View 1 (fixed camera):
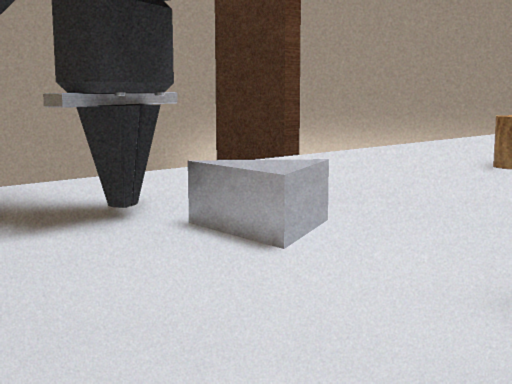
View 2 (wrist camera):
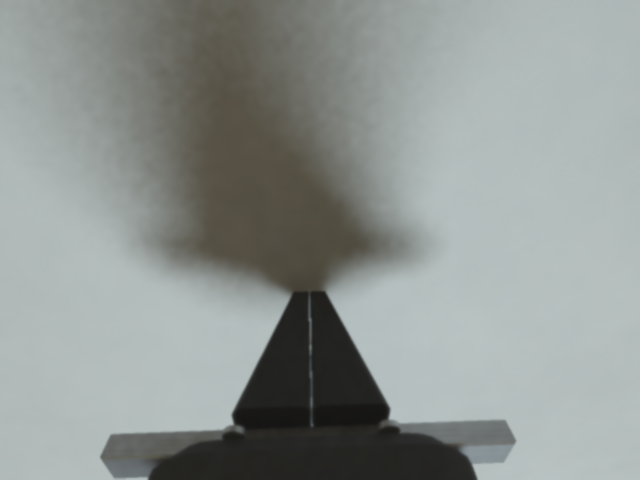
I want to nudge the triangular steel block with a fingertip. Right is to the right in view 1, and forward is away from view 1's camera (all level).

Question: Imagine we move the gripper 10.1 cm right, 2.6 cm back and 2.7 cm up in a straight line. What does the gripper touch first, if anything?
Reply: The triangular steel block
